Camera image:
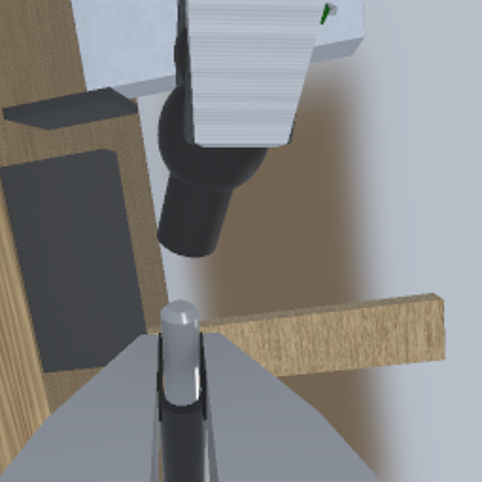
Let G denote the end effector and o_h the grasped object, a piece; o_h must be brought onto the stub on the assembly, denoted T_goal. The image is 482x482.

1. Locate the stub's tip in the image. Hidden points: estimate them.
(179, 306)
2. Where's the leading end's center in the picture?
(186, 240)
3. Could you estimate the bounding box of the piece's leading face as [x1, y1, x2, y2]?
[156, 223, 215, 258]
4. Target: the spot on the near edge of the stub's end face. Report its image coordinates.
(179, 313)
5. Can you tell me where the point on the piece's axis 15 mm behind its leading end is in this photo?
(201, 182)
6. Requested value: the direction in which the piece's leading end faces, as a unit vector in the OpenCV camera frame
[-0.20, 0.69, 0.69]
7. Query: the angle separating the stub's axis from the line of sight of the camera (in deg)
55
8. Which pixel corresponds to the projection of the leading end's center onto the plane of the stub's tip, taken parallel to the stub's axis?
(187, 302)
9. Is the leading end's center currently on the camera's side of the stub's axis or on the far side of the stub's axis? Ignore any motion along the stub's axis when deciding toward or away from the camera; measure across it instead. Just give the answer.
far side
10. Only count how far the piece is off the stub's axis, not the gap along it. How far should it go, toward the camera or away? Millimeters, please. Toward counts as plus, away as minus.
+1.7 mm
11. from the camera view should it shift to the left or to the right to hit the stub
to the left
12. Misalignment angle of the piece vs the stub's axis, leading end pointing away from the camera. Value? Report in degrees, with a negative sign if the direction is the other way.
4
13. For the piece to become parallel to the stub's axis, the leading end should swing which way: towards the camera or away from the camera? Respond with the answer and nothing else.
towards
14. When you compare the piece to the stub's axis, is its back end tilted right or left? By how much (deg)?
13° right
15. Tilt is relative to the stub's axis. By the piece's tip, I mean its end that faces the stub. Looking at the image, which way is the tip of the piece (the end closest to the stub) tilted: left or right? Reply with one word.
left
